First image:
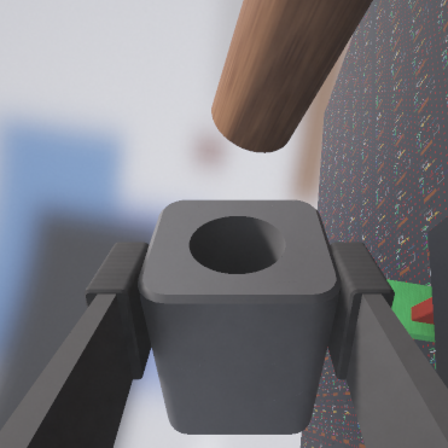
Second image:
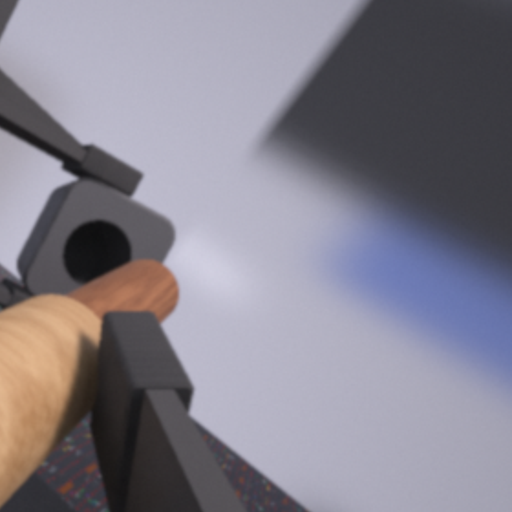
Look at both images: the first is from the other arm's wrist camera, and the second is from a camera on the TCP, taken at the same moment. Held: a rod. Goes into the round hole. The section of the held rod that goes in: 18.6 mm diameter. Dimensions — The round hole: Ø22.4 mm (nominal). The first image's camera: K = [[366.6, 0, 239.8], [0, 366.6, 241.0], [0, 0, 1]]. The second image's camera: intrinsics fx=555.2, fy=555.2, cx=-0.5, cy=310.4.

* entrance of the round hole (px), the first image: (237, 242)
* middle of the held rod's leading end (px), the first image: (252, 119)
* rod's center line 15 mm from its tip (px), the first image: (278, 60)
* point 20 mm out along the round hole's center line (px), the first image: (236, 162)
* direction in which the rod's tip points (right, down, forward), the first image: [-0.29, 0.44, 0.85]
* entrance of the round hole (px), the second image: (97, 254)
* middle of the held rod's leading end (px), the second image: (145, 292)
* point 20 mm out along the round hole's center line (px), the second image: (110, 260)
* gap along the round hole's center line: 24.6 mm
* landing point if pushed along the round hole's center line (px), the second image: (124, 281)
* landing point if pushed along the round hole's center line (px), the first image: (250, 214)
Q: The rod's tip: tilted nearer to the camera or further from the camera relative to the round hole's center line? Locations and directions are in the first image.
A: further
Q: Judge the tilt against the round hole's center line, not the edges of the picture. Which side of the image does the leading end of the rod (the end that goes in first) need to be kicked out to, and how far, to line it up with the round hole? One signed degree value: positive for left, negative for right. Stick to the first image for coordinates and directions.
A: -17°
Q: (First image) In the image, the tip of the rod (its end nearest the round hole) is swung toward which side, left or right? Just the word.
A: left
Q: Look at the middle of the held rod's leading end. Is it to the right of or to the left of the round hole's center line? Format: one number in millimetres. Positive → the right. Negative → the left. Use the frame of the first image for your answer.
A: 3.3
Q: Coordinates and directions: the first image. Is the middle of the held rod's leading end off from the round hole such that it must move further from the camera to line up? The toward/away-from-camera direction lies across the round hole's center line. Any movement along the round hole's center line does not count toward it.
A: no
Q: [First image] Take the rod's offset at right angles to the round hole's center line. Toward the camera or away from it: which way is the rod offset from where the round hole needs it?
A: Away
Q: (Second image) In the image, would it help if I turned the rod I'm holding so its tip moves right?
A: No
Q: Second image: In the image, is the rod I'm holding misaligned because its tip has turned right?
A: Yes
